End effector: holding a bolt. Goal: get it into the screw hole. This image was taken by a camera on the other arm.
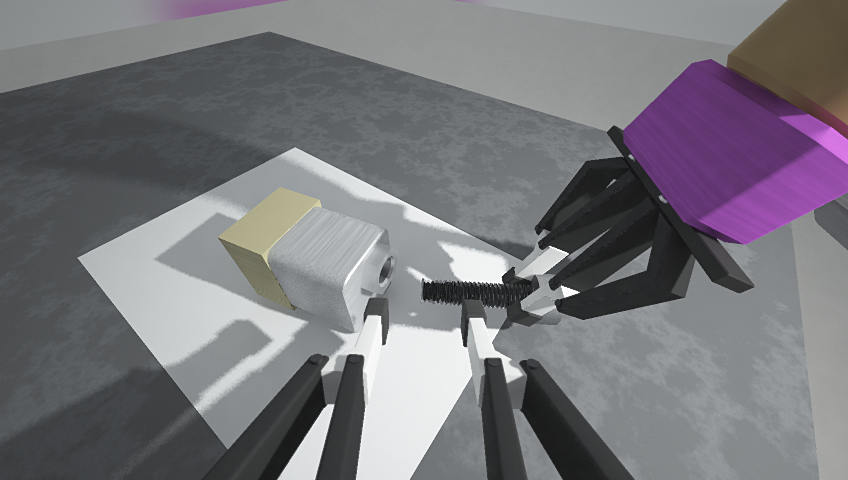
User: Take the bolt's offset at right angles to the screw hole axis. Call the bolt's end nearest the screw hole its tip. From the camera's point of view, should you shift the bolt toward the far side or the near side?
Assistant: The near side
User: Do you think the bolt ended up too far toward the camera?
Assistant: No
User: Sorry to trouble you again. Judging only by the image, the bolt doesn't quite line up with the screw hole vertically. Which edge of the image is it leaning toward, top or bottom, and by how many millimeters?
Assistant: Bottom, 4.4 mm
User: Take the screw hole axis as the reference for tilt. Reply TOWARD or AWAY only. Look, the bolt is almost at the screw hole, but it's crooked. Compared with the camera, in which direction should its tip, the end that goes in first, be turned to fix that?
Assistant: AWAY
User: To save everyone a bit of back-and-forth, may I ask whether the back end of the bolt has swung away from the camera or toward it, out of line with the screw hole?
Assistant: Away
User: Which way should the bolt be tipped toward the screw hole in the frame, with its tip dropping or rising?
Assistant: rising
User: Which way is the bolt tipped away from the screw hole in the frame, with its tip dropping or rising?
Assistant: dropping
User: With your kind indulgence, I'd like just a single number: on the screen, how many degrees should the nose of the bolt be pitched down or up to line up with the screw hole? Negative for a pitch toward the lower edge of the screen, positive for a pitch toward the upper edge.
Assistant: +17°
